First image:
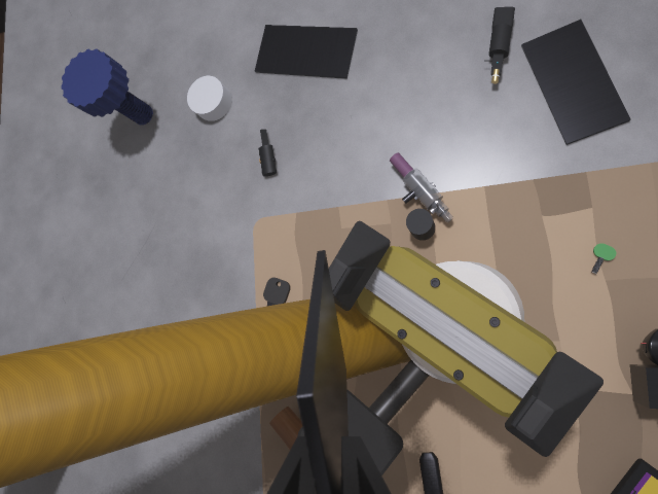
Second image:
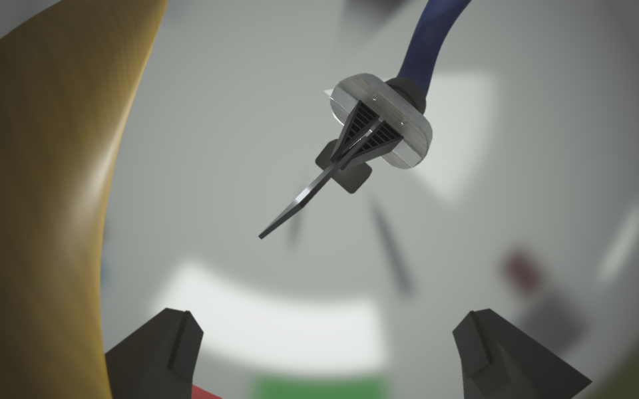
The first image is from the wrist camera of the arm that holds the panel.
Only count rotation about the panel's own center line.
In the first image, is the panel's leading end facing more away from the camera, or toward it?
Away
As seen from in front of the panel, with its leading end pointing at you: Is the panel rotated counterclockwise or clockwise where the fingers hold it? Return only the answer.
Clockwise
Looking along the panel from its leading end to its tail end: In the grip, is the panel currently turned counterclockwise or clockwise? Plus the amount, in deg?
9° clockwise
